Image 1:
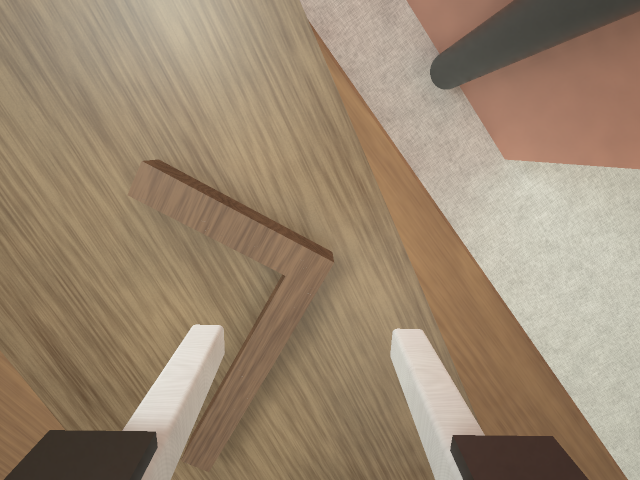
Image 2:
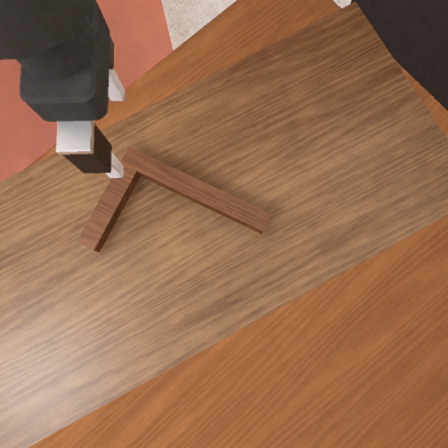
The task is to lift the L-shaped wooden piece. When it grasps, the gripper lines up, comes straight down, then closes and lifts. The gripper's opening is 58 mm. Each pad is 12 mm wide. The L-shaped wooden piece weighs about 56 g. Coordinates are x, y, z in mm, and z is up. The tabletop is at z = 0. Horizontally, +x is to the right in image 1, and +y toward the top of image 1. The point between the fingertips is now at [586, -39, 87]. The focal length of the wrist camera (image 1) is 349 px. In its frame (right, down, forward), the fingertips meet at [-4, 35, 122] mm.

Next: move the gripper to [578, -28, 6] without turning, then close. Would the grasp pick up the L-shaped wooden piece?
No
